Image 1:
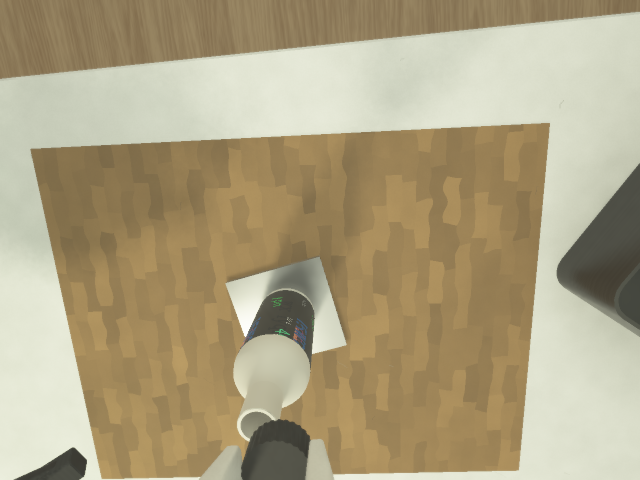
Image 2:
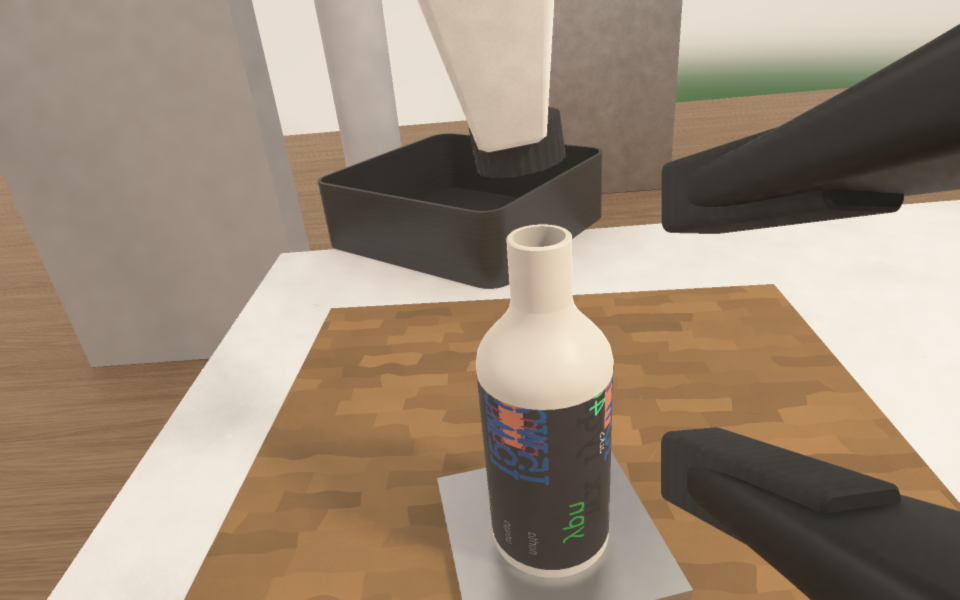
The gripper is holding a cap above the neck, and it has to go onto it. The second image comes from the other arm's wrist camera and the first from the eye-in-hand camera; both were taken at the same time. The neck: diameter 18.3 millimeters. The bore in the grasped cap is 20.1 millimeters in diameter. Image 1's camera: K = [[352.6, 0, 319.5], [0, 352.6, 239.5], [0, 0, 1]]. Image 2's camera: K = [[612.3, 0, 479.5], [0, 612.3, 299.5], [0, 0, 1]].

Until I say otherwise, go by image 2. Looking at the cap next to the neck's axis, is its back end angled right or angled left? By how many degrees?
left, 7 degrees

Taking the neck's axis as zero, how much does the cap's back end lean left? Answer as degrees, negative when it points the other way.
7

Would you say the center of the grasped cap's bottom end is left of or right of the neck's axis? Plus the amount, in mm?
left, 4.2 mm

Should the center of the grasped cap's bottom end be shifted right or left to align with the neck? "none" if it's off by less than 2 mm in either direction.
right

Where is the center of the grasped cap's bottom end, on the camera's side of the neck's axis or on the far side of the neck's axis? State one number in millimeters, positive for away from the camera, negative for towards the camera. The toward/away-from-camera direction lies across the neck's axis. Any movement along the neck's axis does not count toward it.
12.9
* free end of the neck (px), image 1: (257, 426)
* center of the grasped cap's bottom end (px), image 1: (280, 450)
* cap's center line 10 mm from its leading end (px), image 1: (277, 469)
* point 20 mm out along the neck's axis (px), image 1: (247, 464)
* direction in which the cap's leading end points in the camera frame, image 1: [0.02, -0.10, 0.99]
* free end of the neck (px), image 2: (539, 236)
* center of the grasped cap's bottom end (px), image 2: (520, 162)
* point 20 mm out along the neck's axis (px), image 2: (536, 166)
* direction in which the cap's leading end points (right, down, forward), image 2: [0.19, 0.87, 0.46]
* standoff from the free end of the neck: 17.5 mm
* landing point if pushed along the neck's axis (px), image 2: (523, 220)
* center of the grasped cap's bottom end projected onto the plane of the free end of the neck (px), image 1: (286, 418)

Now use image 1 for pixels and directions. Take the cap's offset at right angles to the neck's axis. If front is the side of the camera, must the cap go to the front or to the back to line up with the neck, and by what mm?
To the back, 7.1 mm.

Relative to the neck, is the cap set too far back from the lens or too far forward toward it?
Too far forward toward the lens, 7.1 mm.
